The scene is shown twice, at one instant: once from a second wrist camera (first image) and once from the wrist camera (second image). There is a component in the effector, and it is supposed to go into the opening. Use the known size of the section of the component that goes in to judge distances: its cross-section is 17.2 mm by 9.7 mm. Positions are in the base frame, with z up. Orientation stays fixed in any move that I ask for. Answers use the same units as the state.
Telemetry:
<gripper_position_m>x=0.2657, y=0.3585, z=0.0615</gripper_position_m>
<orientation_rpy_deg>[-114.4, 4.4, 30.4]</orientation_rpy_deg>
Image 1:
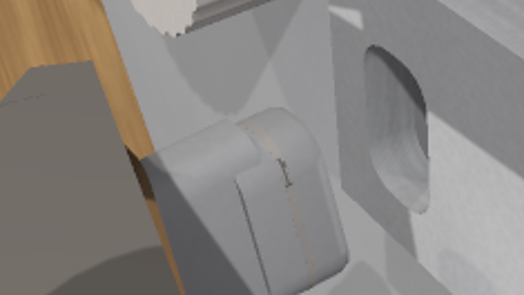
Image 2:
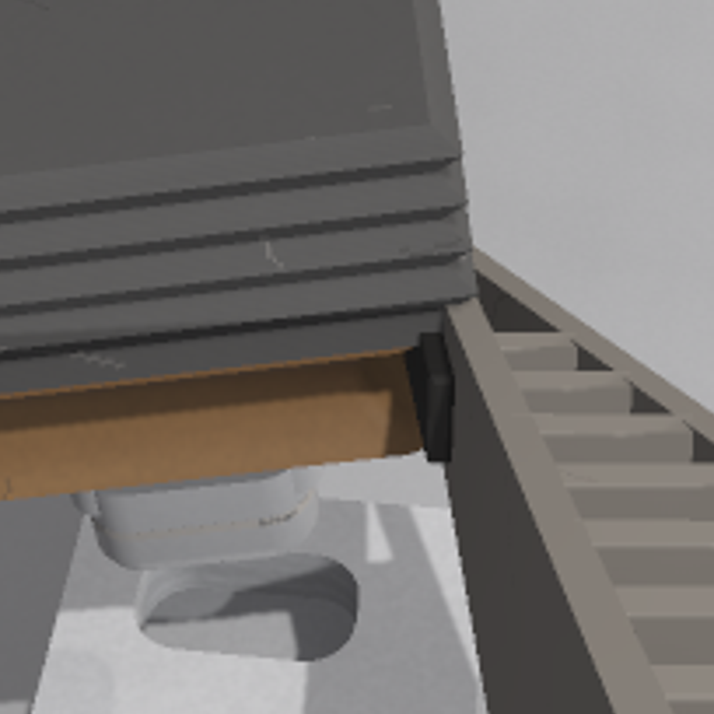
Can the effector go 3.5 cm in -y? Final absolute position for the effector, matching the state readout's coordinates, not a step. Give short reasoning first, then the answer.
Now at x=0.2657, y=0.3585, z=0.0615
Move by x=0.0000, y=-0.0350, z=0.0000
x: 0.2657 + 0.0000 = 0.2657
y: 0.3585 - 0.0350 = 0.3235
z: 0.0615 + 0.0000 = 0.0615
=> x=0.2657, y=0.3235, z=0.0615
